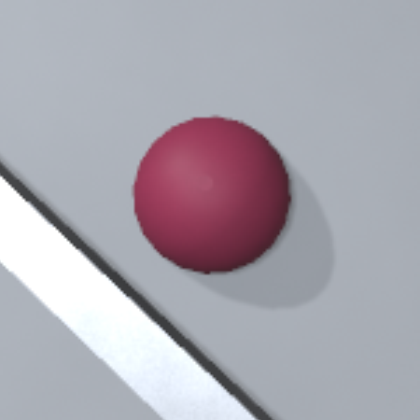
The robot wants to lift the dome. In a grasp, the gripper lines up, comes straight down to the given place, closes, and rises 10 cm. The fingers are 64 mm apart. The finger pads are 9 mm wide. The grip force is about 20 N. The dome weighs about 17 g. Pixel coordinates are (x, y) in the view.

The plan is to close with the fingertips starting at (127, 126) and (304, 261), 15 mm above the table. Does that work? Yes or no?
No
